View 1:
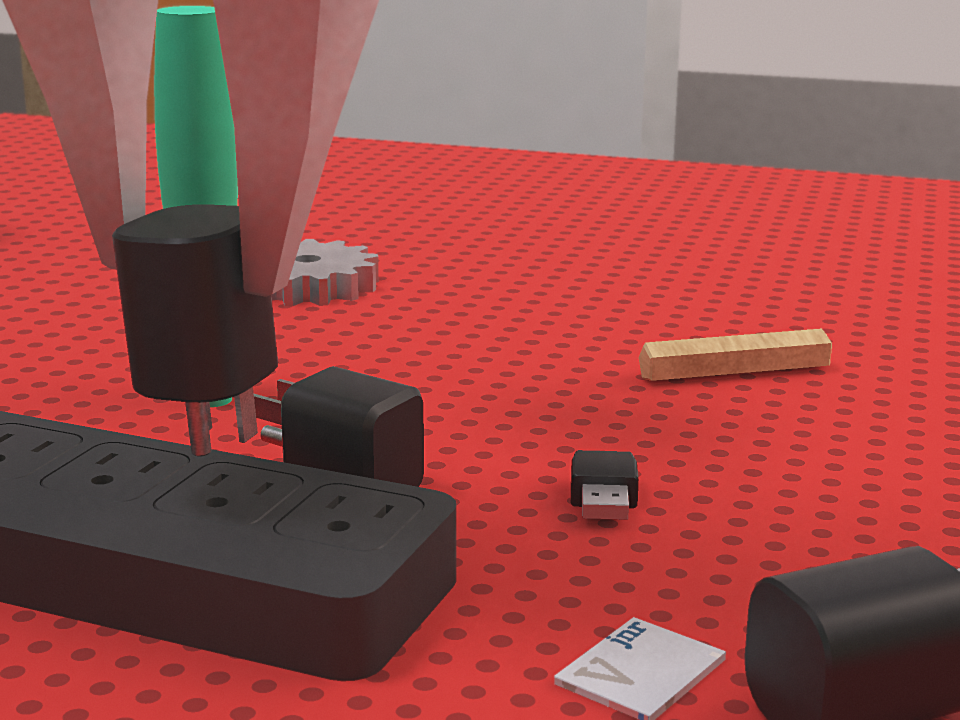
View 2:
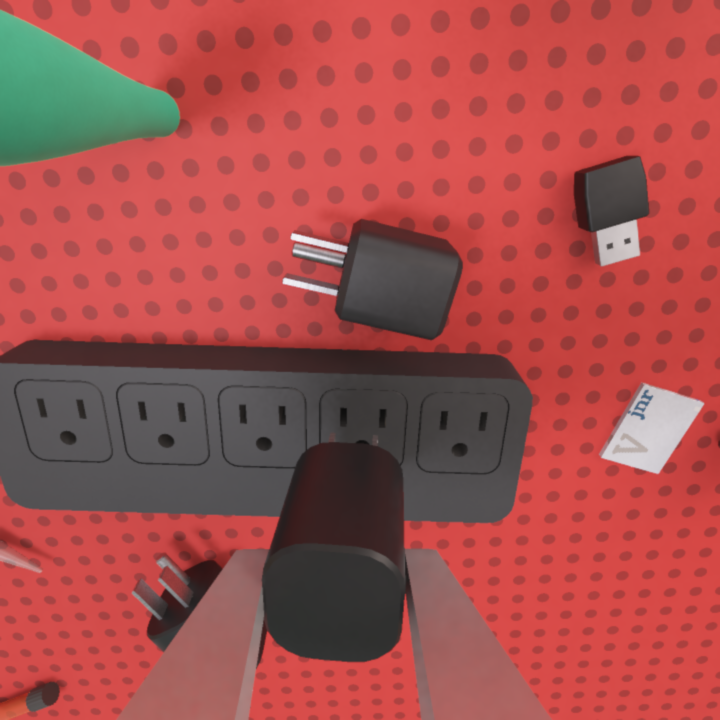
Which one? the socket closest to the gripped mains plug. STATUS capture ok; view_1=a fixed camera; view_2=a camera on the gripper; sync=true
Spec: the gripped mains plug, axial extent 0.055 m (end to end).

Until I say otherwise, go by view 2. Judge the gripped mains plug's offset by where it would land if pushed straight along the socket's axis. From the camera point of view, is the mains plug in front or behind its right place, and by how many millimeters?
Behind, 1.1 mm
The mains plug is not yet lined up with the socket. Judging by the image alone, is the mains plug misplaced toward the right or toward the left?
Toward the left
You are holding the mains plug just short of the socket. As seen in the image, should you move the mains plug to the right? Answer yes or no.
Yes
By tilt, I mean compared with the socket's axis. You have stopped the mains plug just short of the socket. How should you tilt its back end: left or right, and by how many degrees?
Right, 4°
